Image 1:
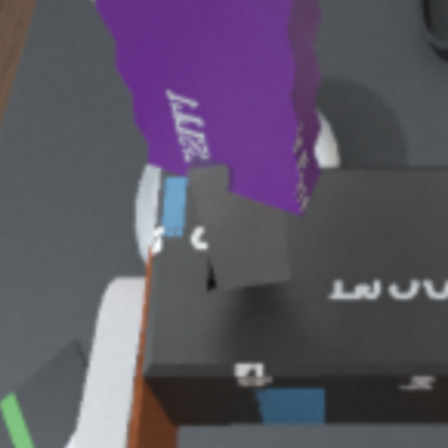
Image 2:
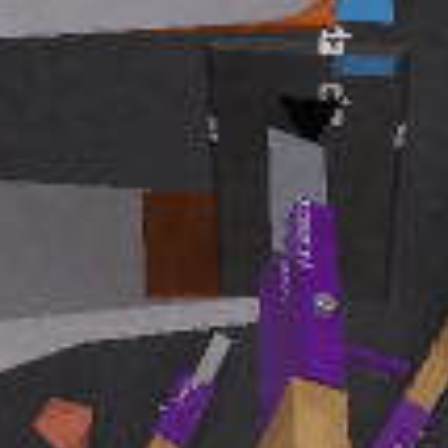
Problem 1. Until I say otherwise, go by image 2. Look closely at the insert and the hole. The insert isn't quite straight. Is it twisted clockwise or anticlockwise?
clockwise
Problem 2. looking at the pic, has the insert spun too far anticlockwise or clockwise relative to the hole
clockwise
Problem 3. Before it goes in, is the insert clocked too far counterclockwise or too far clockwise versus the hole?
clockwise
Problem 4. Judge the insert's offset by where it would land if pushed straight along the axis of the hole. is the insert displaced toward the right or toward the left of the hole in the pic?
toward the left
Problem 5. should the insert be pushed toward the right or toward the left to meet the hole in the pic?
toward the right
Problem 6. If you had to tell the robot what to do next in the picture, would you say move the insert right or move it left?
I'd say move it right.
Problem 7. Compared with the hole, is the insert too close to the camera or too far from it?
Too far
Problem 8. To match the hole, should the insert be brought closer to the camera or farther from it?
Closer
